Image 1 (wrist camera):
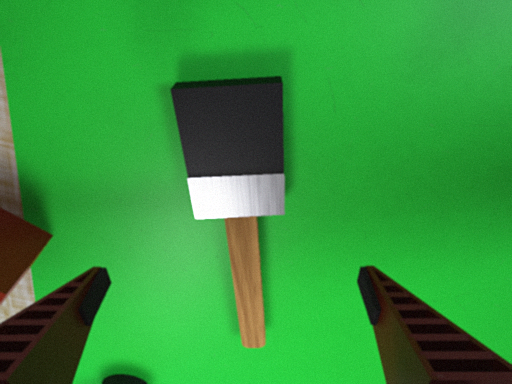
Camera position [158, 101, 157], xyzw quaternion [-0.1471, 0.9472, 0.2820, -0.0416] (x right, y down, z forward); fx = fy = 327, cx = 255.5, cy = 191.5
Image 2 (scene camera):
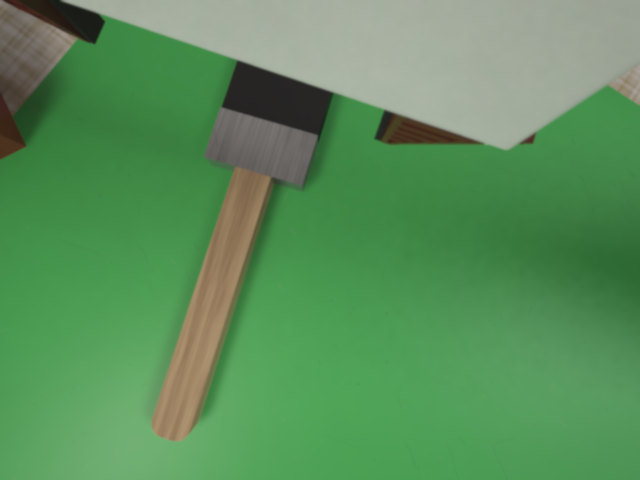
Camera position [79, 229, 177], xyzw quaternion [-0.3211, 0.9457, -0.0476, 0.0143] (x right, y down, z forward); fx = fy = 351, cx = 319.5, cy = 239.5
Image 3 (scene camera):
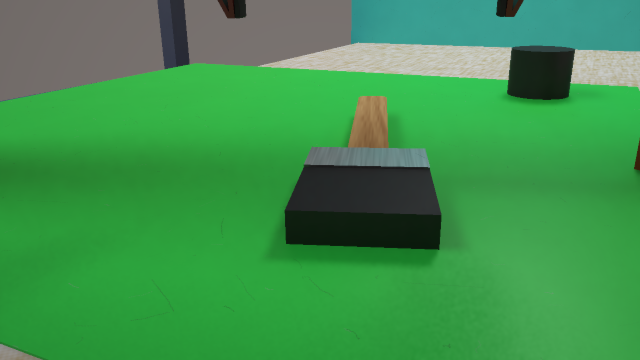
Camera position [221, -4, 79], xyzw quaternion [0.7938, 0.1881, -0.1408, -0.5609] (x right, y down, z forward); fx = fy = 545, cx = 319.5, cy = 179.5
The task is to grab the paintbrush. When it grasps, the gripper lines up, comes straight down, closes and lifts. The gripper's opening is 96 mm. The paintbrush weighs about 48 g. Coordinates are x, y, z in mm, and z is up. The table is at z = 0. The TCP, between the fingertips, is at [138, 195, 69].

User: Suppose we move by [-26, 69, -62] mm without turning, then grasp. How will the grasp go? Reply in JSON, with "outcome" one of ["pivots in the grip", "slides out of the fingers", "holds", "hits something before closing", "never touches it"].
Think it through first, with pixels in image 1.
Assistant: Open fingertips: [177, 281] and [320, 280]
Their height above the table: 7 mm
Way in: clear.
The fingers overlap it by 5 mm from their tips.
Width at the pads: 17 mm
Once gripped, the pads press on it head-on.
Weight: about 48 g
Center of mass: [241, 216], 54 mm horizontally from the middle of where it's gripped
The pads can hold that.
Answer: {"outcome": "holds"}

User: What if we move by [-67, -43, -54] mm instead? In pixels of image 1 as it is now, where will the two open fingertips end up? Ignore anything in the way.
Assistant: [297, 162] and [494, 161]

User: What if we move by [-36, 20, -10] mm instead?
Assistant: [194, 303] and [403, 302]

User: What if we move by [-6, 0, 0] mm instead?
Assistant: [125, 277] and [372, 277]

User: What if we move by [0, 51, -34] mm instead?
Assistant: [126, 289] and [299, 289]

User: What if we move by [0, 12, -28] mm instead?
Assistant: [129, 247] and [331, 246]

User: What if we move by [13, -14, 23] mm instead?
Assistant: [37, 292] and [359, 291]

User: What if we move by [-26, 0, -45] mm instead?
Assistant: [194, 219] and [381, 218]
